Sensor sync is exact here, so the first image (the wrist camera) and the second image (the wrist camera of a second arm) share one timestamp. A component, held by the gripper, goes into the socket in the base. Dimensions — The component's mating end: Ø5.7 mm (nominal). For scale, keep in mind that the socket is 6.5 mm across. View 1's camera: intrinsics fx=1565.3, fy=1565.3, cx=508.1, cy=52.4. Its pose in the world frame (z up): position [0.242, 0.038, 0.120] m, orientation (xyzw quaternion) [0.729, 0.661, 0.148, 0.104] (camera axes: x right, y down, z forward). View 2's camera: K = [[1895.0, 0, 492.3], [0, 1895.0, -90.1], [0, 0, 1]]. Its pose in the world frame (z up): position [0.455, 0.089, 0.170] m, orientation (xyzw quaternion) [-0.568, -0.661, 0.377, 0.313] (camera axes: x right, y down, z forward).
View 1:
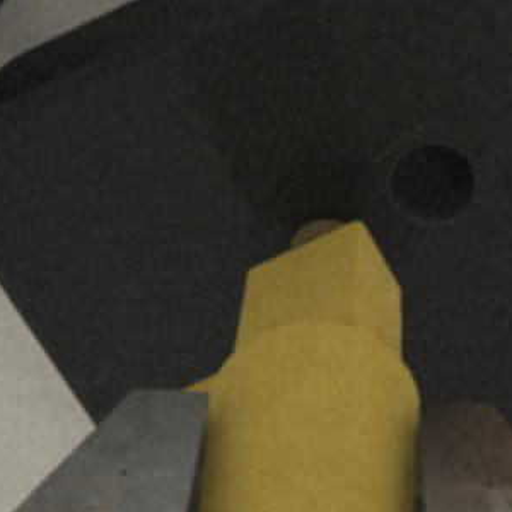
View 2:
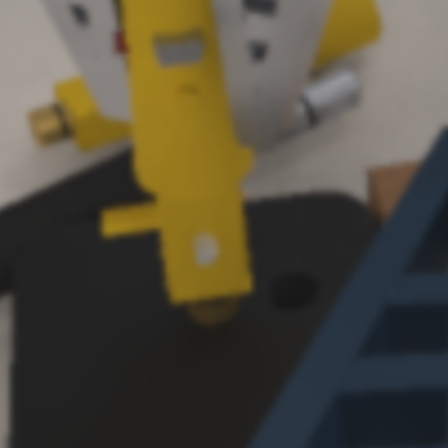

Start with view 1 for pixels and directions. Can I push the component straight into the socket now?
Not yet. Shift the component 7.9 mm to the right and 5.4 mm nearer to the camera. Then slide it straight in.
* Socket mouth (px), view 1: x=432, y=184
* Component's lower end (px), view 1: x=327, y=252
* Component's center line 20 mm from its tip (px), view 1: x=315, y=398
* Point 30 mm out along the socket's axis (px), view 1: x=449, y=410
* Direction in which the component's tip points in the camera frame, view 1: [-0.07, -0.34, 0.94]
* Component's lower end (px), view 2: x=213, y=308
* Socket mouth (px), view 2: x=292, y=290
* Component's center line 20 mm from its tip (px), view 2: x=196, y=175
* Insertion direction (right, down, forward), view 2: [0.02, 0.85, 0.52]
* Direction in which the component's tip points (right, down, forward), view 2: [0.02, 0.86, 0.52]
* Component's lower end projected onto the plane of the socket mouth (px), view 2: x=213, y=309
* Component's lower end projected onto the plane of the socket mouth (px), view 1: x=327, y=251

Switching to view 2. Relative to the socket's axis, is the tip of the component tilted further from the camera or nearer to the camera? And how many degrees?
0.3° nearer

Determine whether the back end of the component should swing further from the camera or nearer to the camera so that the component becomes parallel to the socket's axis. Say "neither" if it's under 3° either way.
neither
